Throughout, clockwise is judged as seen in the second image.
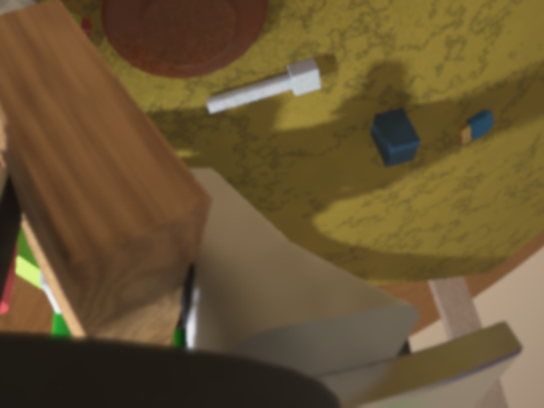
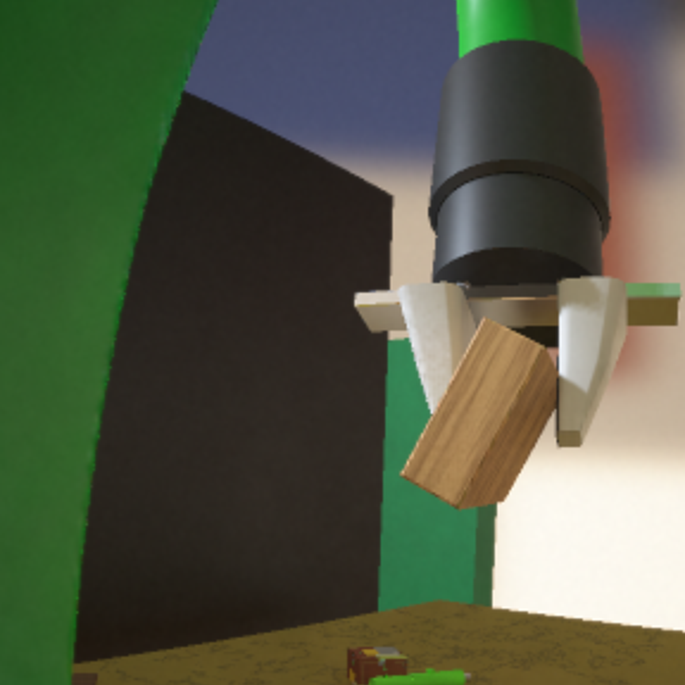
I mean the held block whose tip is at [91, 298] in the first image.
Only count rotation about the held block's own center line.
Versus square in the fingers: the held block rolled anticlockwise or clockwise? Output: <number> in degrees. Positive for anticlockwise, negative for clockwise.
-28

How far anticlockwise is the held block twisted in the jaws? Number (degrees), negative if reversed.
-28
